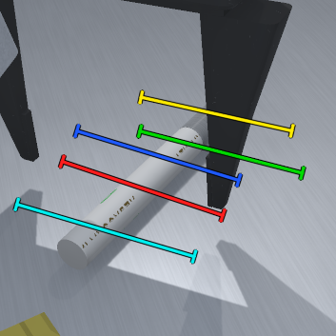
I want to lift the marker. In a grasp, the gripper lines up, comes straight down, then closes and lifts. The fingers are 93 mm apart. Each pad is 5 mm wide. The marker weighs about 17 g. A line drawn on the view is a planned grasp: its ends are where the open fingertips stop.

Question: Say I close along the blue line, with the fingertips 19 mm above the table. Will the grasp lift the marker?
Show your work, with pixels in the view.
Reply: Open fingertips: (76, 131) and (238, 180)
Way in: clear.
Between the pads: nothing. They close 3 mm short of it.
Answer: No
